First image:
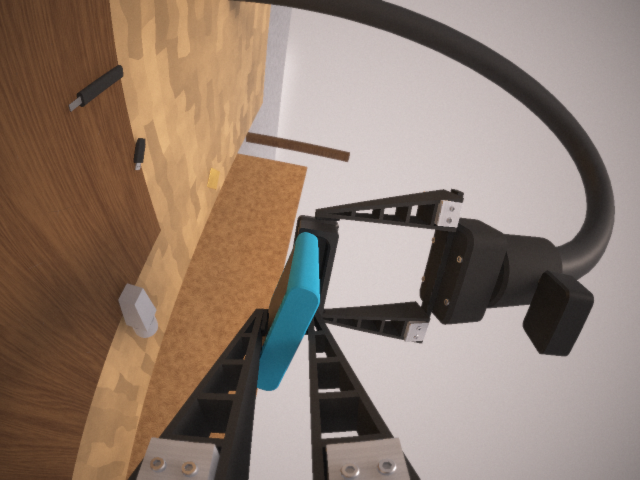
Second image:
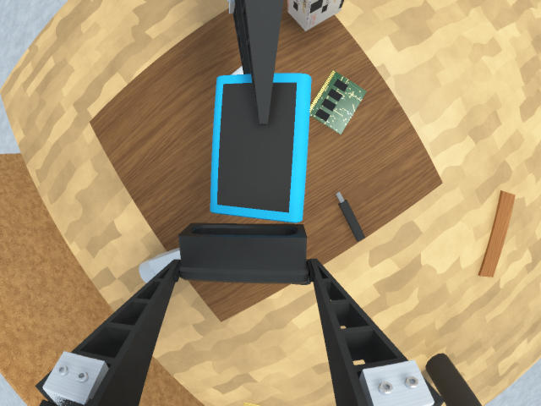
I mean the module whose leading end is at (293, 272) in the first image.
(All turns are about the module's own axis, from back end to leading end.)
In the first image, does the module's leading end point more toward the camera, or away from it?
away
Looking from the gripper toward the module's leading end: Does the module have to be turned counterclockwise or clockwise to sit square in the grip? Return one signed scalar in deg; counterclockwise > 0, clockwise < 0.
25.5
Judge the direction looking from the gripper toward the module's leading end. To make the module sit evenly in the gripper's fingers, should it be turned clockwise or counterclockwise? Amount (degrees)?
counterclockwise, 25.5°
